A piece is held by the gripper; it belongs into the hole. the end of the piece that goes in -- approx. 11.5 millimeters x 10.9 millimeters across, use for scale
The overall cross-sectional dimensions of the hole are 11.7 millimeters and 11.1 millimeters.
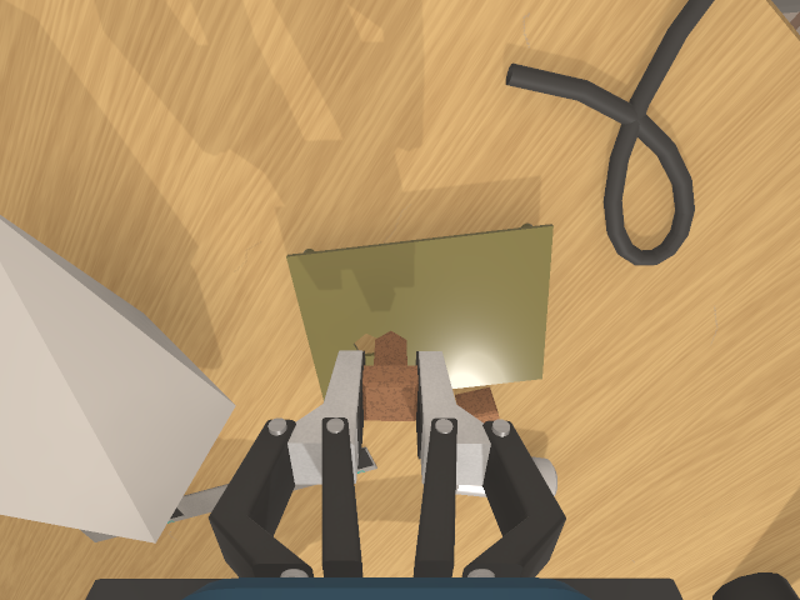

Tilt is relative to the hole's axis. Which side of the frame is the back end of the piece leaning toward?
Left
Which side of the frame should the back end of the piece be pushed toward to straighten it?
Right
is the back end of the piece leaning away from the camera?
yes
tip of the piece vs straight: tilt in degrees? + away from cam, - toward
-4°
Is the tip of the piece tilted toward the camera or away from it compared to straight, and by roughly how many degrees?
Toward the camera, 4°
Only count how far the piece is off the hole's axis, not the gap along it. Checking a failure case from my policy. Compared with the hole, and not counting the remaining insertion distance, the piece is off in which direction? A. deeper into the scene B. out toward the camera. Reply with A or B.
B
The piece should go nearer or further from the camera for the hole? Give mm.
Further, 9.4 mm.
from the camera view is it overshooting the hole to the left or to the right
to the right
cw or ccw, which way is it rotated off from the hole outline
cw
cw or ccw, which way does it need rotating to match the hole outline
ccw
